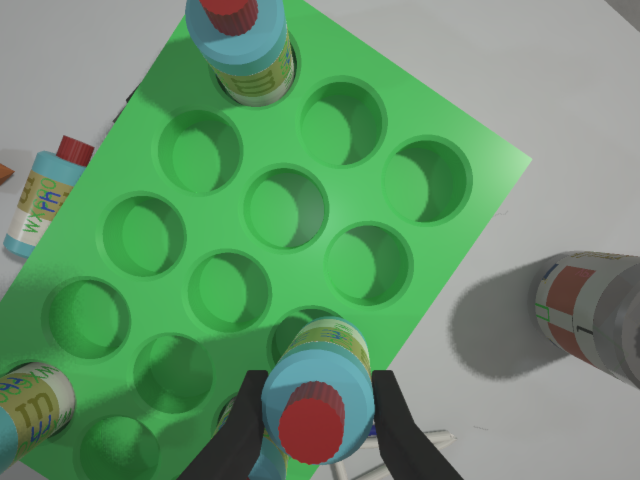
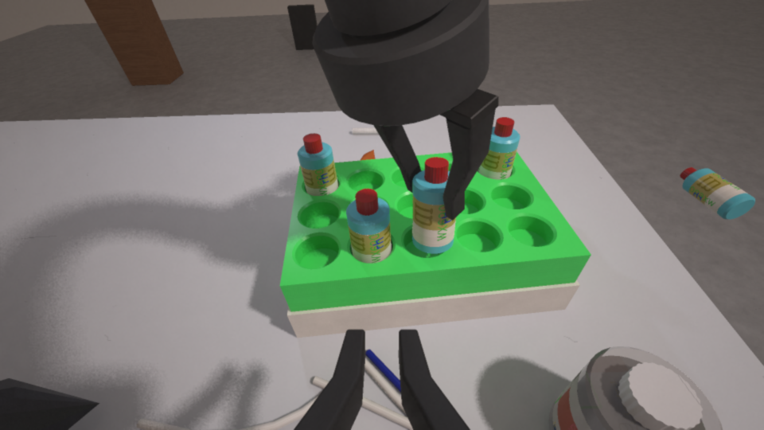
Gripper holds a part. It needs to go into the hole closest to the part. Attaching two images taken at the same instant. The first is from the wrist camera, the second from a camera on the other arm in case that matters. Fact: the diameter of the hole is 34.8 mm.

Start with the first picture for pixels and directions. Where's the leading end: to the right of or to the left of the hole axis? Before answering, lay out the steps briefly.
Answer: Leading end at (330, 353), hole at (311, 349)
Gap along the axis ≈ 3.7 mm
Pushed straight in, it lands at (330, 350)
Its miss has a component of 18.9 px to the right
Scale that way ≈ 2.33 px/mm
Offset = 18.9 / 2.33 = 8.1 mm
=> Right
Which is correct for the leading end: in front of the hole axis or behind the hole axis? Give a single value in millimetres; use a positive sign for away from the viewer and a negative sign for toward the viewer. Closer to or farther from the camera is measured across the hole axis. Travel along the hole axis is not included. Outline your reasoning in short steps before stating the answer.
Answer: The first picture: leading end at (330, 353), hole at (311, 349)
The second picture: leading end at (432, 241), hole at (425, 239)
Let g be the gap along the axis, d the offset away from the first picture's camera, and s the offset to the right in the first picture
s ≈ 8.1 mm
In the first picture it looks 0.7 mm out along the axis: 0.32 g + 0.94 d - 0.07 s = 0.7
In the second picture it looks -1.5 mm out along the axis: 0.68 g - 0.54 d - 0.49 s = -1.5
Solving: g = 3.7 mm, d = 0.1 mm
=> 0.1
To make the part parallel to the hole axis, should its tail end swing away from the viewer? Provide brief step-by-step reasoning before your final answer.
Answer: Leading end at (330, 353)
50 mm back along its center line: (318, 400)
If it were straight, that would be at (335, 413)
The difference has a component of 12.5 px toward the viewer
At about 3.41 px/mm, that's 12.5 / 3.41 = 3.7 mm
Its tail end leans asin(3.7 / 50) = 4° that way, so its leading end points away from the viewer
=> Yes
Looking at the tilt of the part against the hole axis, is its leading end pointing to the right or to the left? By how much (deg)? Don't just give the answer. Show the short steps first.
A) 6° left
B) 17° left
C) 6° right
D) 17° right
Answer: Leading end at (330, 353)
50 mm back along its center line: (318, 400)
If it were straight, that would be at (335, 413)
The difference has a component of 16.8 px to the left
At about 3.48 px/mm, that's 16.8 / 3.48 = 4.8 mm
Its tail end leans asin(4.8 / 50) = 6° that way, so its leading end points to the right
=> C
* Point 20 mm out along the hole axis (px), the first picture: (310, 367)
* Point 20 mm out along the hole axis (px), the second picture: (426, 221)
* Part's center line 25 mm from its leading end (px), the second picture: (434, 215)
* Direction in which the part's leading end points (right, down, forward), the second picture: [0.05, 0.81, 0.59]
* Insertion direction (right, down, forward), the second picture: [0.04, 0.73, 0.68]
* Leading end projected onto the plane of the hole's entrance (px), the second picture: (432, 244)
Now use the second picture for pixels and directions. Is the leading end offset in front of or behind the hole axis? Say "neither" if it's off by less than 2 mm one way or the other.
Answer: In front
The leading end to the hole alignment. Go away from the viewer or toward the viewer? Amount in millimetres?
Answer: 5.5 mm away
